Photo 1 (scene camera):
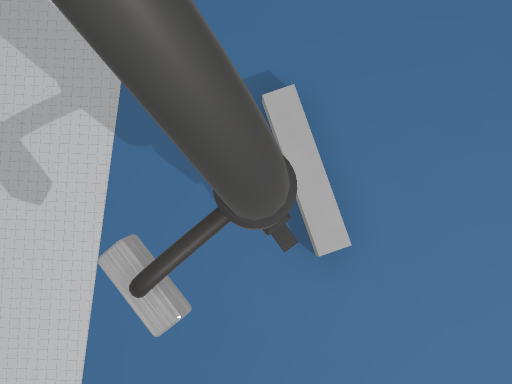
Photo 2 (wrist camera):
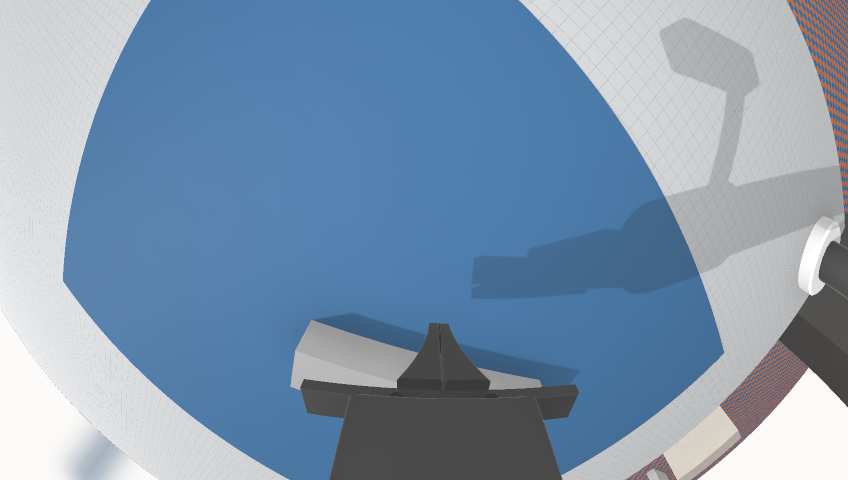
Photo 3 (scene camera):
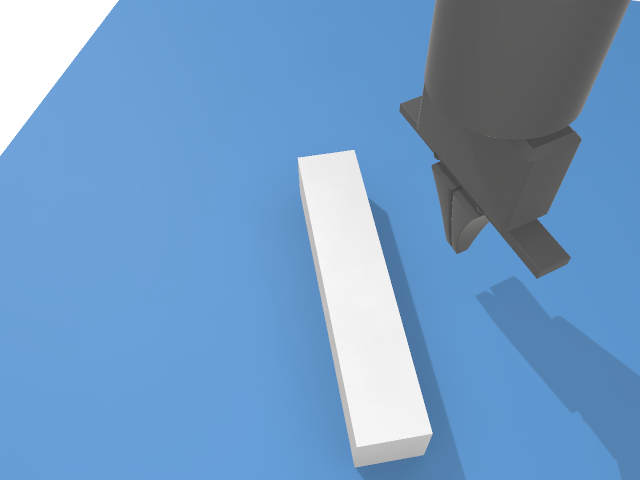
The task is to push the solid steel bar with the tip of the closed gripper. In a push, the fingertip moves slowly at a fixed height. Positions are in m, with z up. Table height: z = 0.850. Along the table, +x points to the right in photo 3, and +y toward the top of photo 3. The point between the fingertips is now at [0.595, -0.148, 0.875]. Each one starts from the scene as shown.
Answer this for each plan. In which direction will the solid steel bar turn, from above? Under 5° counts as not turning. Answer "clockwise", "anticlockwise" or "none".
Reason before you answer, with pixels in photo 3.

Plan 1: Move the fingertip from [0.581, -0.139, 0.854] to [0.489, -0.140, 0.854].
Center of mass: [354, 291]
Path: [424, 254] to [256, 257]
Looking along the push, its line passes 0.030 m right of the center of mass.
Pushing on the right turns it counterclockwise.
Answer: anticlockwise

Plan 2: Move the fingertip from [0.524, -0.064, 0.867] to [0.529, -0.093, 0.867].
Center of mass: [354, 291]
Path: [319, 140] to [328, 176]
The line of the push goes through the center of mass.
That leaves almost no lever to turn it.
Answer: none
